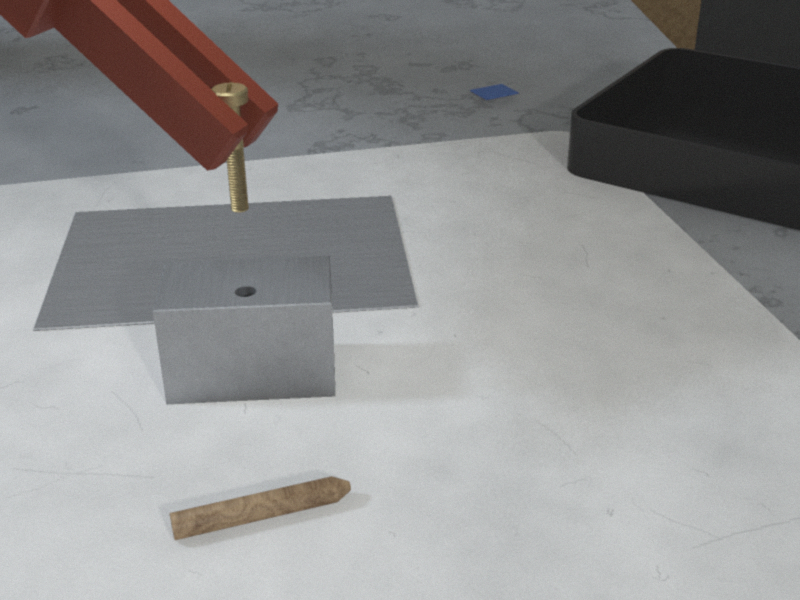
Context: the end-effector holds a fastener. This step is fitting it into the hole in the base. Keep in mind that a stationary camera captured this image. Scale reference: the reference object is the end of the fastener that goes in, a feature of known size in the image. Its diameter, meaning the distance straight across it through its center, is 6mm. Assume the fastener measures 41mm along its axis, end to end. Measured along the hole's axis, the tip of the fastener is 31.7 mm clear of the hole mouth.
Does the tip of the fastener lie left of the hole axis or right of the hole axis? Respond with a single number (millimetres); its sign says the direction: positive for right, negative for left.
0.7

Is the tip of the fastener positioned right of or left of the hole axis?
Right

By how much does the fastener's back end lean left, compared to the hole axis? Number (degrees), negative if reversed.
0

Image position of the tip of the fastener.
[240, 208]

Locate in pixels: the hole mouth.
[245, 291]

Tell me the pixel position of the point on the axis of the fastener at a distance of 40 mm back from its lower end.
[229, 92]

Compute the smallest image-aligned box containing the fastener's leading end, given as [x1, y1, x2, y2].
[231, 205, 248, 212]

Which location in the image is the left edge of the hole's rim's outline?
[234, 292]

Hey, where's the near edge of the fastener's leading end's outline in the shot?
[240, 212]

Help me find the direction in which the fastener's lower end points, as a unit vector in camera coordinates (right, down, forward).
[0.01, 0.86, 0.50]

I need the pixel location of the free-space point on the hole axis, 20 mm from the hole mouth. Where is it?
[240, 239]

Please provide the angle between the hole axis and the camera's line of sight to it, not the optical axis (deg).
60 degrees

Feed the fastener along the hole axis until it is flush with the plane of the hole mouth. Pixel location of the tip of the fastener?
[247, 292]

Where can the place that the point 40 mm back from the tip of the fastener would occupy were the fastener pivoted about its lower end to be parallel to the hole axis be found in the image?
[229, 92]

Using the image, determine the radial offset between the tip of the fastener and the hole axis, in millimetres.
0.9 mm
